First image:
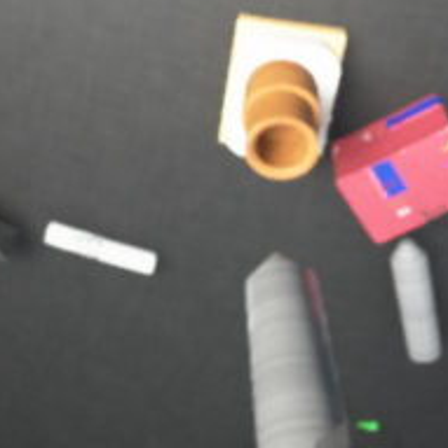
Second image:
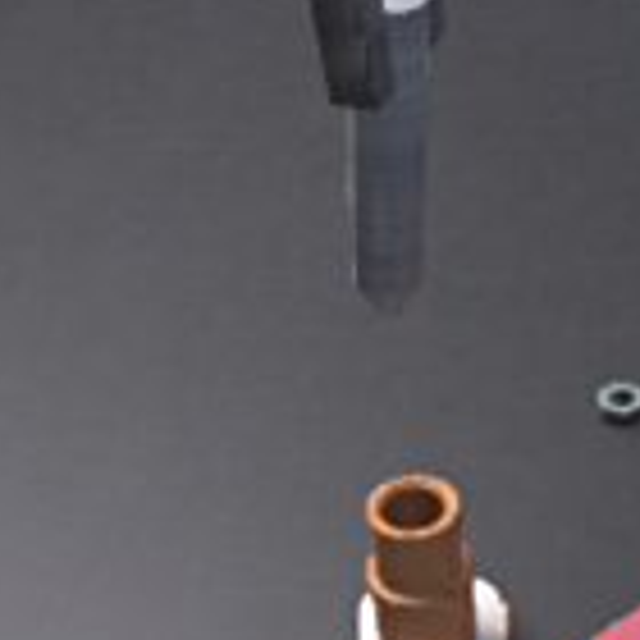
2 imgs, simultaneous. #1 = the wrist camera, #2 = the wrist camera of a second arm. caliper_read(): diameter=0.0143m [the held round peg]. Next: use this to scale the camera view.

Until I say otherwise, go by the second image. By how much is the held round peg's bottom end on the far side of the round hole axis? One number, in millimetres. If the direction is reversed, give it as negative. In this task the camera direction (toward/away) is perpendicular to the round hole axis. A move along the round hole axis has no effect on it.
0.6
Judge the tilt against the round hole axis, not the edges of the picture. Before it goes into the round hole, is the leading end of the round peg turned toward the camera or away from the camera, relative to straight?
away
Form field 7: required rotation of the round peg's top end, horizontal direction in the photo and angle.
Left, 4°
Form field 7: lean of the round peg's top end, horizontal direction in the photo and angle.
Right, 4°
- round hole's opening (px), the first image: (281, 149)
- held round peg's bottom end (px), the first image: (279, 260)
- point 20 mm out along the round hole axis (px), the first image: (281, 186)
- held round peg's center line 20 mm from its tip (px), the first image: (287, 324)
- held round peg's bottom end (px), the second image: (388, 310)
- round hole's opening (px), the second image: (413, 505)
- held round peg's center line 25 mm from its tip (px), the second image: (387, 207)
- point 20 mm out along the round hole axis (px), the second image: (405, 435)
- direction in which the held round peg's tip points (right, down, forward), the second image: [-0.06, 0.76, 0.64]
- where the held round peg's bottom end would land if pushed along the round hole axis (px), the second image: (409, 504)
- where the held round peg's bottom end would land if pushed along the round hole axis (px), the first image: (279, 147)
